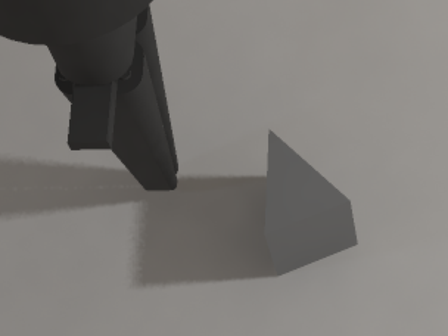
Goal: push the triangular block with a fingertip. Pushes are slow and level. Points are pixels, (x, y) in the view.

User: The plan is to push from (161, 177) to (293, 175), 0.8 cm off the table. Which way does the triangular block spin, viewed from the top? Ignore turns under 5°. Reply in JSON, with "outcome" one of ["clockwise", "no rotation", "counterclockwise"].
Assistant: {"outcome": "clockwise"}
